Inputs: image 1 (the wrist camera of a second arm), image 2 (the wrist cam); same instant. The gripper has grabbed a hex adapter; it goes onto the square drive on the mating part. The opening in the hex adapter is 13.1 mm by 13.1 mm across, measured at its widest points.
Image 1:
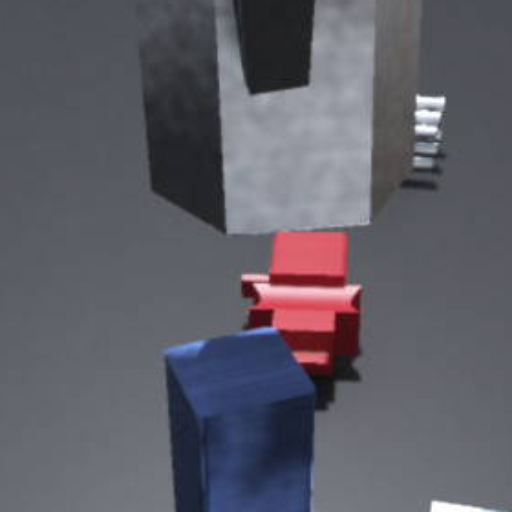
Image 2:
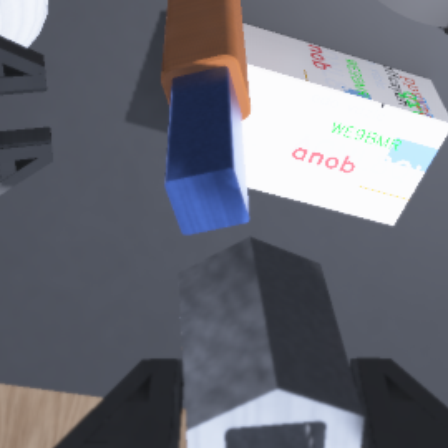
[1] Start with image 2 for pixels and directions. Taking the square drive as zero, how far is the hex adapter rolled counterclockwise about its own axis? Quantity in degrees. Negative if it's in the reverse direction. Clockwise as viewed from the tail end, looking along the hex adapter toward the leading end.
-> -14
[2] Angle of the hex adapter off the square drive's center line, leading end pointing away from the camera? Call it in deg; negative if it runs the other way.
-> 1
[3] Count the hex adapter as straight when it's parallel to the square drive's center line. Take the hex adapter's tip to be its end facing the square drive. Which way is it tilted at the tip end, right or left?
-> left
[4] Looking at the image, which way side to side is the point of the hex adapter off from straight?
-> Left
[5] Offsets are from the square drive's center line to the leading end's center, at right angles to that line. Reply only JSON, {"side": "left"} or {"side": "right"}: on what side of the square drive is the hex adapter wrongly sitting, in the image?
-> {"side": "right"}
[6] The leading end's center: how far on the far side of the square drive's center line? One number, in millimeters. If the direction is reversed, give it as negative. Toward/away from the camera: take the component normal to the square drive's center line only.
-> 6
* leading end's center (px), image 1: (282, 182)
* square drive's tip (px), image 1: (237, 369)
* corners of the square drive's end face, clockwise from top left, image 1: (162, 349), (273, 325), (318, 391), (198, 418)
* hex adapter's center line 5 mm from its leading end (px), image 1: (281, 133)
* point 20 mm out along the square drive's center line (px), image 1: (234, 196)
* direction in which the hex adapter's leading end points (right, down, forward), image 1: [0.07, 0.83, 0.56]
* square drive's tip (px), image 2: (207, 202)
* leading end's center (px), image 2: (249, 297)
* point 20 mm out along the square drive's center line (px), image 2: (208, 283)
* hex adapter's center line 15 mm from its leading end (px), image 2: (261, 371)
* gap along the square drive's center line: 18 mm
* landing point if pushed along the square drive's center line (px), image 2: (244, 225)
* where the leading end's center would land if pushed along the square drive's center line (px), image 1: (281, 331)
